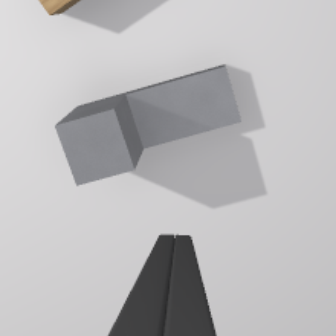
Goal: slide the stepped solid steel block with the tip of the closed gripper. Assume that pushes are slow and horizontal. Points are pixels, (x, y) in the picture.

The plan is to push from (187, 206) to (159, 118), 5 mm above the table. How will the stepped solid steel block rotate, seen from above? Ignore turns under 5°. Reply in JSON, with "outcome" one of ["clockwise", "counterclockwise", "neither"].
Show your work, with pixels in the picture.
In the picture, it goes mostly up.
The center of mass is at (127, 127). Projected to the push's height, it's at (130, 121).
The push's line passes right of the center of mass.
Pushing up, right of the center of mass, turns it counterclockwise.
Answer: {"outcome": "counterclockwise"}
